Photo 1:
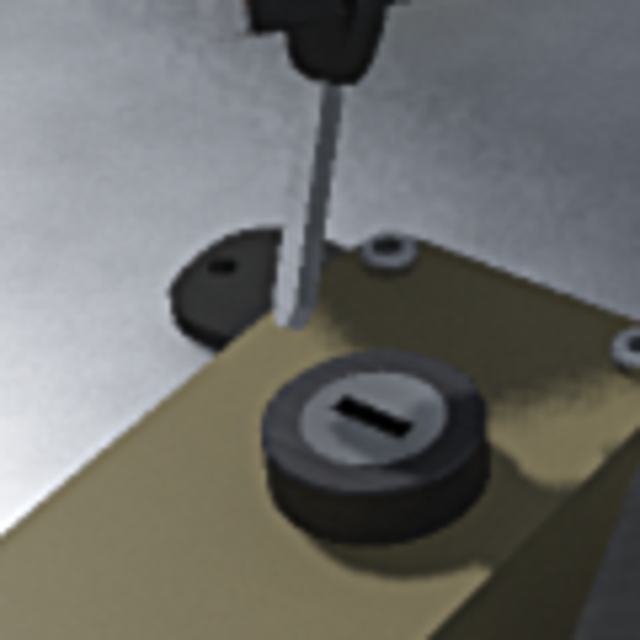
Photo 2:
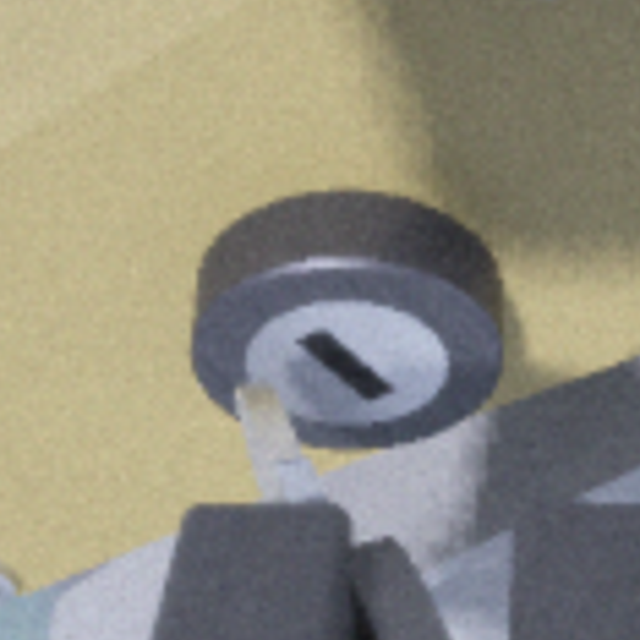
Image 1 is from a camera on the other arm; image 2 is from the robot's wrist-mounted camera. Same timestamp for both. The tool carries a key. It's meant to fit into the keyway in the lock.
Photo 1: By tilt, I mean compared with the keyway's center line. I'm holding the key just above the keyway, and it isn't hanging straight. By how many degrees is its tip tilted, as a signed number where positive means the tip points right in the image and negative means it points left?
-13.5°
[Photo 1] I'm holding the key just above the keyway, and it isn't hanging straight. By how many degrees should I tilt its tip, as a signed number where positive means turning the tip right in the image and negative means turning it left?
13.5°
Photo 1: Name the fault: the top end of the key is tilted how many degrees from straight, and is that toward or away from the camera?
22.3 degrees away from the camera
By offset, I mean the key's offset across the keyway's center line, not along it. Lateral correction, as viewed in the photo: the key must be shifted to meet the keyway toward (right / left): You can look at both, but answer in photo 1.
Right
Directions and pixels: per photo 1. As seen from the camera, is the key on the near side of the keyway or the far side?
far
